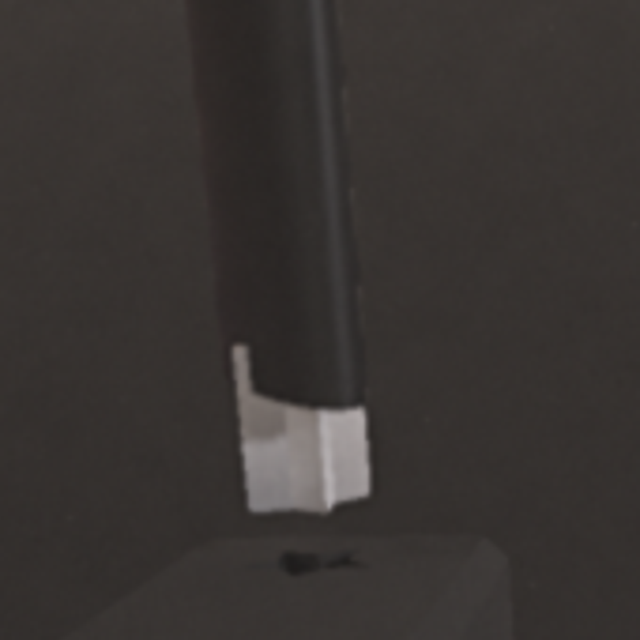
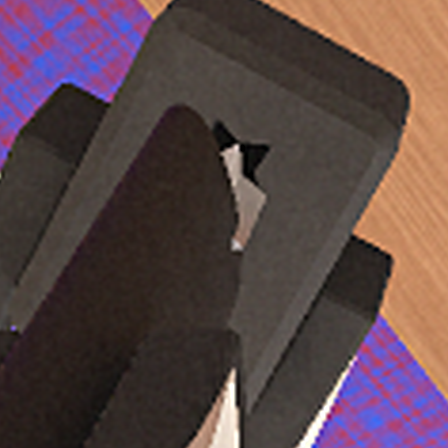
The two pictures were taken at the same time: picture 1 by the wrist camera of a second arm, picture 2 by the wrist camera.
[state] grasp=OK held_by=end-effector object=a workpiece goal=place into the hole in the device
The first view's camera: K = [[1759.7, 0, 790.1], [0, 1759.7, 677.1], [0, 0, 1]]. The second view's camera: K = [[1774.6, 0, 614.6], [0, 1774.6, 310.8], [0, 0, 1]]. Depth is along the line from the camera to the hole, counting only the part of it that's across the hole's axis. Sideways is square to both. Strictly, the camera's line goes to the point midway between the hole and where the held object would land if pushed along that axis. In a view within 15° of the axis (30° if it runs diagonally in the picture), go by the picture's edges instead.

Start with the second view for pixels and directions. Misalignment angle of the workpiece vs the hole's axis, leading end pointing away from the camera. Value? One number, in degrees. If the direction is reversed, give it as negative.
-4.9
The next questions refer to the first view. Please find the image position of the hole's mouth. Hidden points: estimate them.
(309,562)
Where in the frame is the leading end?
(304,499)
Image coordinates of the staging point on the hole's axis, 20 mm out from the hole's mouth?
(284,265)
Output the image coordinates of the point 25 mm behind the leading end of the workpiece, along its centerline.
(269,117)
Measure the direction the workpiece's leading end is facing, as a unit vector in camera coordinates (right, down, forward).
[-0.01, 0.93, 0.36]
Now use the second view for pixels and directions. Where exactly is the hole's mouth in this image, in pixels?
(225,166)
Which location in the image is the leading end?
(215,182)
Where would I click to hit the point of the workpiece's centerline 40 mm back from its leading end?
(97,412)
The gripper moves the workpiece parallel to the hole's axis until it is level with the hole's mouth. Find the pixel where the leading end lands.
(224,167)
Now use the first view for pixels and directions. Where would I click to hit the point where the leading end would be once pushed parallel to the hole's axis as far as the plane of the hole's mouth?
(309,562)
